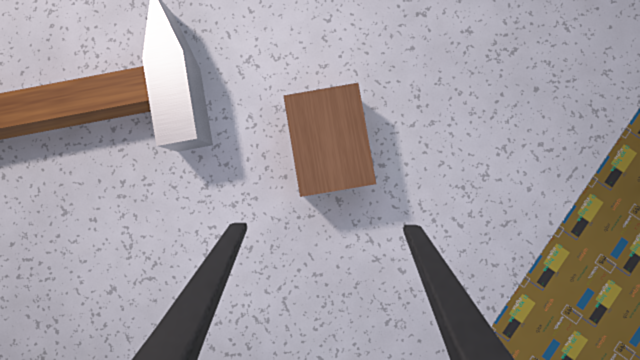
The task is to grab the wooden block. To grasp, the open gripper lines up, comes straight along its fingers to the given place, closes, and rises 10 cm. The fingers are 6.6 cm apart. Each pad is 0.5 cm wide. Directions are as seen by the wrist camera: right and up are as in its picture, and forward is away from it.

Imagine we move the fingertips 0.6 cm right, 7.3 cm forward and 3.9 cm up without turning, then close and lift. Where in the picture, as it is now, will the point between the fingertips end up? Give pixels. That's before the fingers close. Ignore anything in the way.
[331, 151]

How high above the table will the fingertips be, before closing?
3.3 cm

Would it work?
No
